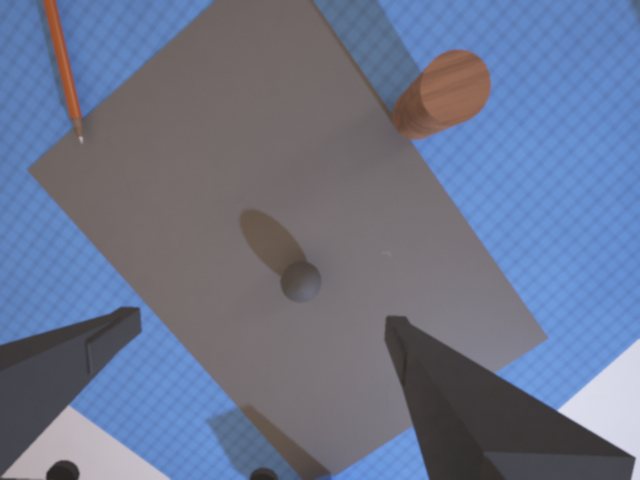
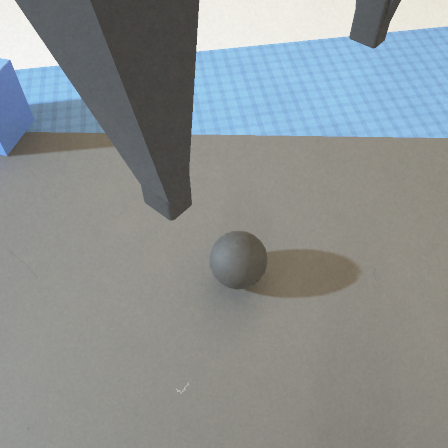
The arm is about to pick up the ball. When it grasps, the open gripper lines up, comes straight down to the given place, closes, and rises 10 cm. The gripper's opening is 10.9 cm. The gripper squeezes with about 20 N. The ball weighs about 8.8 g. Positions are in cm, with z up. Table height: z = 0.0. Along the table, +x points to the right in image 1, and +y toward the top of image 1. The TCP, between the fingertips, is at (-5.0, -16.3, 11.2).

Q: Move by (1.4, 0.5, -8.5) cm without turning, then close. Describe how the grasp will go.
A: The fingers miss it, and close on air.

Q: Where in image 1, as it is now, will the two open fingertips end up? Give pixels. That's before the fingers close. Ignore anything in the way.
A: (225, 263) and (383, 268)

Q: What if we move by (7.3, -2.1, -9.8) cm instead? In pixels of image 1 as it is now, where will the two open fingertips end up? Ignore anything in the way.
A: (313, 293) and (460, 298)

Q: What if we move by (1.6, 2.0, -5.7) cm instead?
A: (215, 251) and (396, 257)
